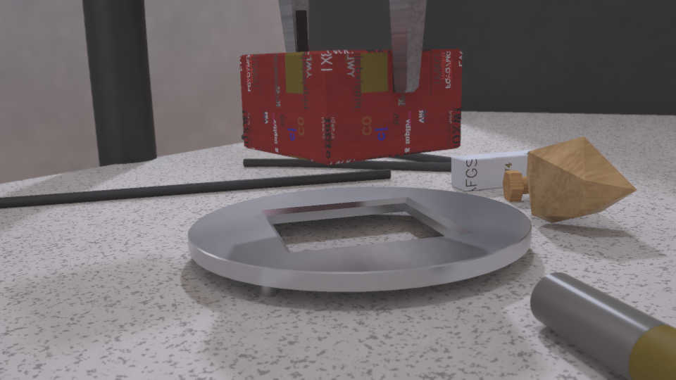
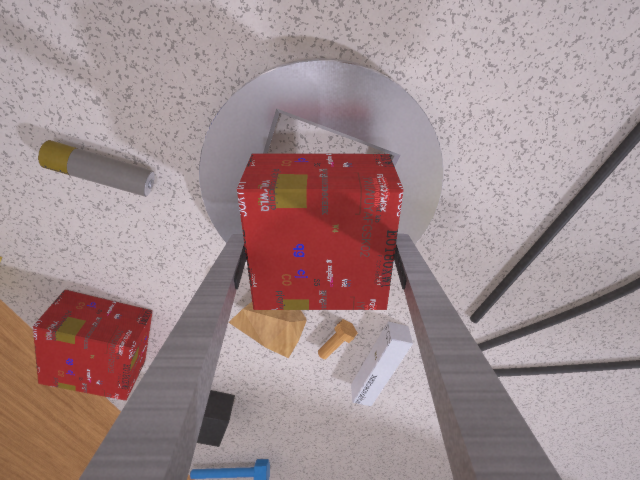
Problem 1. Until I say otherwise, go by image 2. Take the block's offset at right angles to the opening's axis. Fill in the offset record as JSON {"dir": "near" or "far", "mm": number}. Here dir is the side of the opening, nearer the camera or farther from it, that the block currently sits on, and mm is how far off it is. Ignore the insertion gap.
{"dir": "near", "mm": 2}
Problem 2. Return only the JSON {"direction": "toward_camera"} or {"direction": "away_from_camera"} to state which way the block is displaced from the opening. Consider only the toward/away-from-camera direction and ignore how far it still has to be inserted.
{"direction": "toward_camera"}
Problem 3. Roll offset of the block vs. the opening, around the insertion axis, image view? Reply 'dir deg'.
ccw 20
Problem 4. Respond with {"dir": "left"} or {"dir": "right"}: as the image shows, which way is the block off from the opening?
{"dir": "right"}
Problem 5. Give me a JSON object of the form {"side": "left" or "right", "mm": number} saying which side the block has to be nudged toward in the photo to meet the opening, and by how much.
{"side": "left", "mm": 1}
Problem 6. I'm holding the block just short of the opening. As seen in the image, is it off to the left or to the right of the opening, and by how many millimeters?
To the right, 1 mm
